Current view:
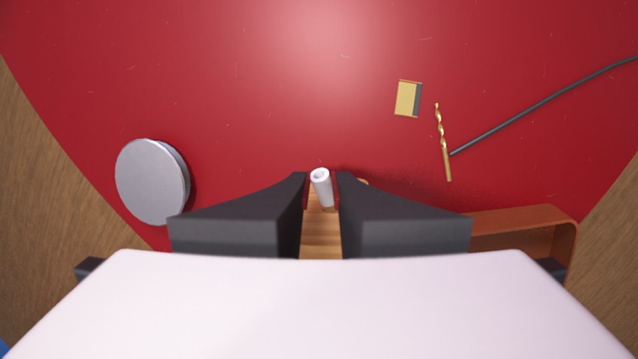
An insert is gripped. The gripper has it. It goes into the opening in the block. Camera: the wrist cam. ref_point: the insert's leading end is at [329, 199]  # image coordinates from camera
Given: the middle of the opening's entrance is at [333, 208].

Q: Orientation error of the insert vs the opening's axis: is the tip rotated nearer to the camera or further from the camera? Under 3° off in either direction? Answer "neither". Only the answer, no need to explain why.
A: further
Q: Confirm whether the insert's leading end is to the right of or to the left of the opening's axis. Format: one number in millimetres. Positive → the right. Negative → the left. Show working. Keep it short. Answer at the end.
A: Tip at [329, 199], opening at [333, 208]
Gap along the axis ≈ 6.1 mm
Pushed straight in, it lands at [329, 211]
Its miss has a component of 3.7 px to the left
Scale that way ≈ 2.09 px/mm
Offset = 3.7 / 2.09 = 1.8 mm
Answer: -1.8
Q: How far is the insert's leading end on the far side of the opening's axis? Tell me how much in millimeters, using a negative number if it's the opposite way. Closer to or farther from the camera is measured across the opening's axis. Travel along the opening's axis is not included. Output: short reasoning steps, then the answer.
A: Tip at [329, 199], opening at [333, 208]
Gap along the axis ≈ 6.1 mm
Pushed straight in, it lands at [329, 211]
Its miss has a component of 3.0 px nearer to the camera
Scale that way ≈ 0.8 px/mm
Offset = 3.0 / 0.8 = 3.8 mm
Answer: -3.8
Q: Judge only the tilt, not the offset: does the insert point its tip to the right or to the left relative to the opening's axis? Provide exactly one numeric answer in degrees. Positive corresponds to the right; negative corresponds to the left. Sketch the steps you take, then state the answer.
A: Tip at [329, 199]
10 mm back along its center line: [323, 184]
If it were straight, that would be at [328, 179]
The difference has a component of 5.4 px to the left
At about 2.22 px/mm, that's 5.4 / 2.22 = 2.4 mm
Its rear end leans asin(2.4 / 10) = 14° that way, so its tip points to the right
Answer: 14
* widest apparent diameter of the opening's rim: 21 px
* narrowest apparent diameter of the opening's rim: 8 px
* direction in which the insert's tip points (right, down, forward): [0.28, 0.72, 0.64]
